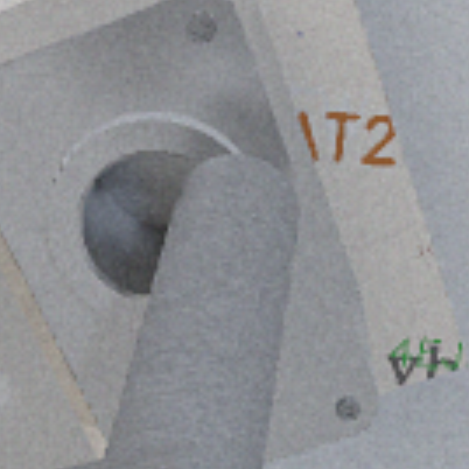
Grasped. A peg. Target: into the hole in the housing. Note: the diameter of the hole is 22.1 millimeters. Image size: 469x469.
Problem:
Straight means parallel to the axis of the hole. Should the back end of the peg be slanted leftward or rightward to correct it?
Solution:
It should be slanted rightward.
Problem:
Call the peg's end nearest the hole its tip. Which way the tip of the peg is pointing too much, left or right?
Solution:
It points too much to the right.
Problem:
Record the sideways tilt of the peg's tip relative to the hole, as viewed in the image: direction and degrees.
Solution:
Right, 6°
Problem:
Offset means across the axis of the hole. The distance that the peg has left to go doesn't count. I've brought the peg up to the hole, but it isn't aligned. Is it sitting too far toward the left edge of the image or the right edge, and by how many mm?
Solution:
The right edge, 11.7 mm
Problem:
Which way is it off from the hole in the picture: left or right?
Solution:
Right
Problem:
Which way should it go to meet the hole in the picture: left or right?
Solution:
Left
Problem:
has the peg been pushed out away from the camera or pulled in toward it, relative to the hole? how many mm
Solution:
pulled in toward the camera, 7.2 mm
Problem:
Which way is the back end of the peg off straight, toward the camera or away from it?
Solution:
Away from the camera, by 8°.
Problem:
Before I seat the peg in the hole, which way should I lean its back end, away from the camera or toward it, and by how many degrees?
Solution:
Toward the camera, by 8 degrees.
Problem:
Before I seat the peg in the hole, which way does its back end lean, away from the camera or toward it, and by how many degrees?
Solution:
Away from the camera, by 8 degrees.
